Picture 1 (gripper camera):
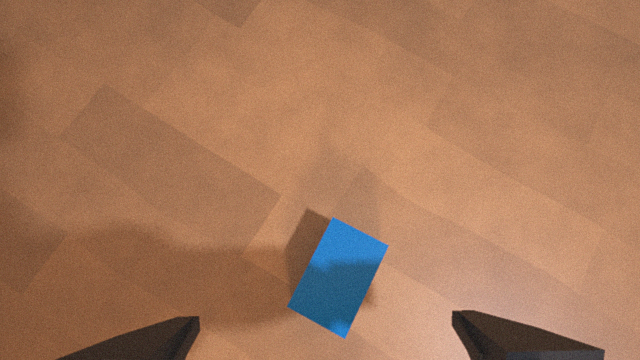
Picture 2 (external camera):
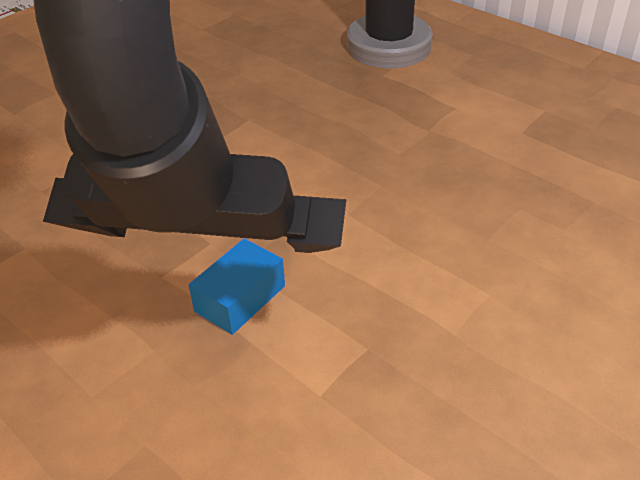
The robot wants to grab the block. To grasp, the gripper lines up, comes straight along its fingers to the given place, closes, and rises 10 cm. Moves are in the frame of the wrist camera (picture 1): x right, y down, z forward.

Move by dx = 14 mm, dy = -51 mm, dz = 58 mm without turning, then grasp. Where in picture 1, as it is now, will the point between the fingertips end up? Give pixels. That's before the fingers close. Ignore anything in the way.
(348, 197)

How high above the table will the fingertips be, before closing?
29 mm

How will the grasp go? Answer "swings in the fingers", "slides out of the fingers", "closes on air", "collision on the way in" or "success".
closes on air

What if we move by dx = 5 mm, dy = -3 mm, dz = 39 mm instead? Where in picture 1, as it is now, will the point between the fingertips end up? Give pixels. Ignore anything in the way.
(333, 287)

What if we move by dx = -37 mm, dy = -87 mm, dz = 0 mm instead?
(240, 120)

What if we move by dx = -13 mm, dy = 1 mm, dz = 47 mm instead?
(300, 289)

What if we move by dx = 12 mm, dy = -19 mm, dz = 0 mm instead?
(353, 276)
